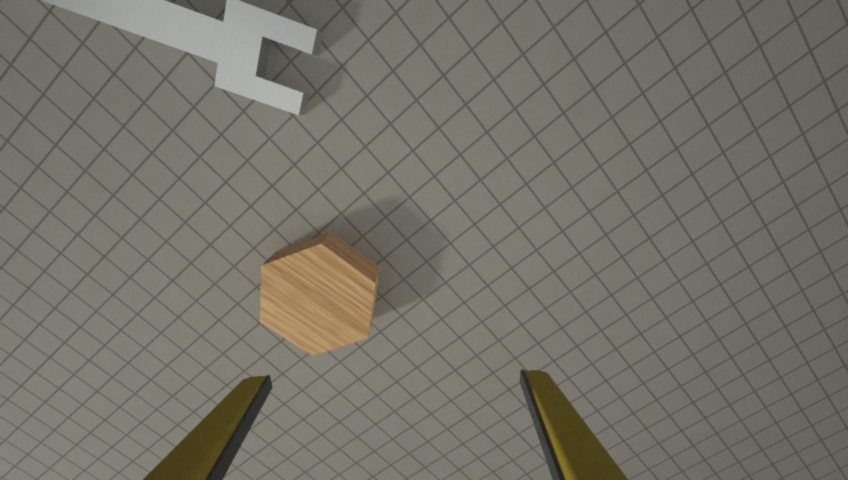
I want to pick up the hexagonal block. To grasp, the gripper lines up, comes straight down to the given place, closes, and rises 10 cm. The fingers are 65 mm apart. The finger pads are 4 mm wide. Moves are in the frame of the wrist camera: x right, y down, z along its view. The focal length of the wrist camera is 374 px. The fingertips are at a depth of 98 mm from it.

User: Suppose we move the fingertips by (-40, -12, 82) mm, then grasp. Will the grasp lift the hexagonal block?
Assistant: Yes

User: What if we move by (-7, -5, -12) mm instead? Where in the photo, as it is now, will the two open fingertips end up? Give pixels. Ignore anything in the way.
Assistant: (219, 378) and (501, 372)

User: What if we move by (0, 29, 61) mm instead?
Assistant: (330, 395) and (482, 391)
